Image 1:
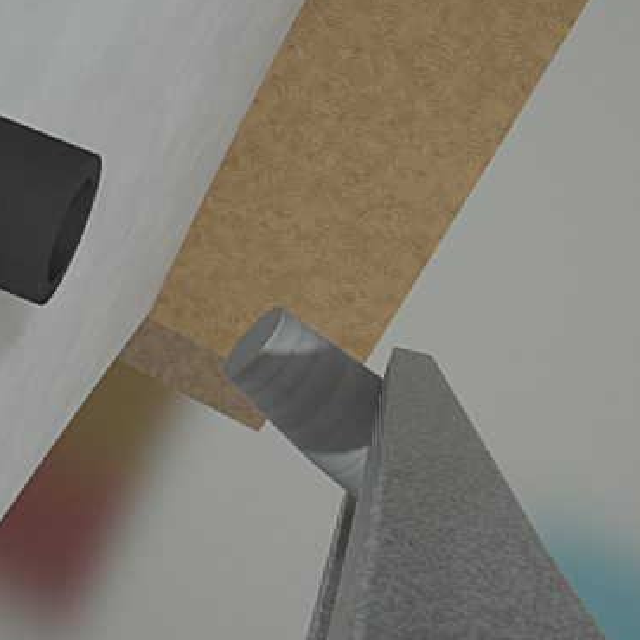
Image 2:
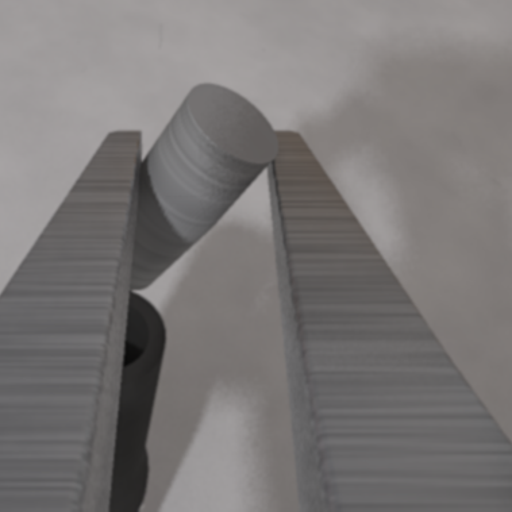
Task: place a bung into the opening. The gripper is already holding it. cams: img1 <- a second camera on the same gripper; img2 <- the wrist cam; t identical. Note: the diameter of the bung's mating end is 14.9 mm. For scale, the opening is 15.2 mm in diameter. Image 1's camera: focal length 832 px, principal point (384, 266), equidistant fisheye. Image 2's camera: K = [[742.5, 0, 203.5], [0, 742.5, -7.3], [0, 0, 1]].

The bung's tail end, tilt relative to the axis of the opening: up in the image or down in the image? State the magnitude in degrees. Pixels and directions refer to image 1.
down, 19 degrees
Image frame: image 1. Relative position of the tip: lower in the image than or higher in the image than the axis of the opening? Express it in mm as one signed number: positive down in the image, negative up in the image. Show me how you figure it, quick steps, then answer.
Tip at (252, 341), opening at (70, 230)
Gap along the axis ≈ 28.2 mm
Pushed straight in, it lands at (49, 260)
Its miss has a component of 36.1 px down in the image
Scale that way ≈ 7.61 px/mm
Offset = 36.1 / 7.61 = 4.7 mm
Answer: 4.7
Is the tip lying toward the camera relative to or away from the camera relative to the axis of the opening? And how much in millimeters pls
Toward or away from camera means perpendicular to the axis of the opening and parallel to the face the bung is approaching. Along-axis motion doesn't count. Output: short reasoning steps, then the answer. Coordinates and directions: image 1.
Image 1: tip at (252, 341), opening at (70, 230)
Image 2: tip at (126, 259), opening at (109, 333)
Let g be the gap along the axis, d the offset away from image 1's camera, and s the offset downward in image 1
s ≈ 4.7 mm
In image 1 it looks 26.6 mm out along the axis: 0.98 g + 0.18 d = 26.6
In image 2 it looks 11.2 mm out along the axis: 0.61 g + 0.68 d - 0.41 s = 11.2
Solving: g = 28.3 mm, d = -6.0 mm
Answer: toward, 6.0 mm
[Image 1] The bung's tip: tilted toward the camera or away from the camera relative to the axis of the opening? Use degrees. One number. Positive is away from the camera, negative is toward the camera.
-12
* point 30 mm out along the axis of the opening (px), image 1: (274, 311)
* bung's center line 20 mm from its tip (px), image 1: (361, 432)
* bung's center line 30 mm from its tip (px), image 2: (221, 137)
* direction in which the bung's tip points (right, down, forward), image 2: [-0.52, 0.75, 0.40]
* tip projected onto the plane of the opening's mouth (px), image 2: (109, 369)
